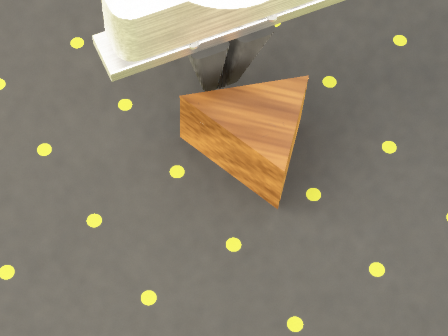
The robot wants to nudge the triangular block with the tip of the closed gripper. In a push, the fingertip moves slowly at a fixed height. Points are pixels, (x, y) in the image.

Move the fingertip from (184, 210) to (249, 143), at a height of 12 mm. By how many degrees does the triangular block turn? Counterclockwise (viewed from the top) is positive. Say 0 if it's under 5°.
0
